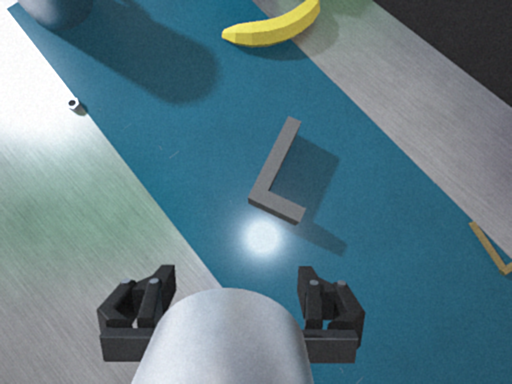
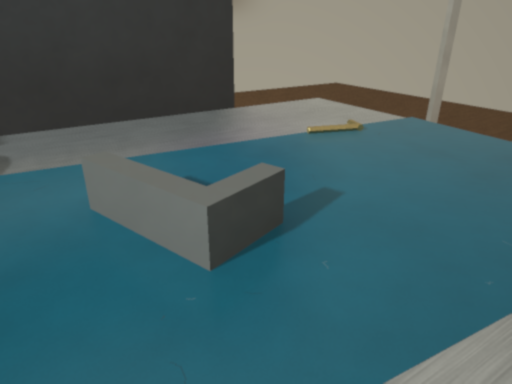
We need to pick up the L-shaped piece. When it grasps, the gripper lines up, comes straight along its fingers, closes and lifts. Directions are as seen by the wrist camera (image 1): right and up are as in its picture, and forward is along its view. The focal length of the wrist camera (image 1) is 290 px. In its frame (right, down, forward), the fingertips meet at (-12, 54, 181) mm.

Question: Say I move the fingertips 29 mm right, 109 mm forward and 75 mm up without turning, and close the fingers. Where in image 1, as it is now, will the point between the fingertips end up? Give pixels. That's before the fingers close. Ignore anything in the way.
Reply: (272, 170)

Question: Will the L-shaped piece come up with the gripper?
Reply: Yes

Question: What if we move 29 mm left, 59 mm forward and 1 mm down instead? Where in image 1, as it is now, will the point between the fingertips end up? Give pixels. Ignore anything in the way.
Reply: (206, 258)

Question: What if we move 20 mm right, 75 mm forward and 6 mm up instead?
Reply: (265, 245)

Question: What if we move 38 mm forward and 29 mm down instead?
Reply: (240, 302)

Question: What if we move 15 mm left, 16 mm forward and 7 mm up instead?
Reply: (215, 260)
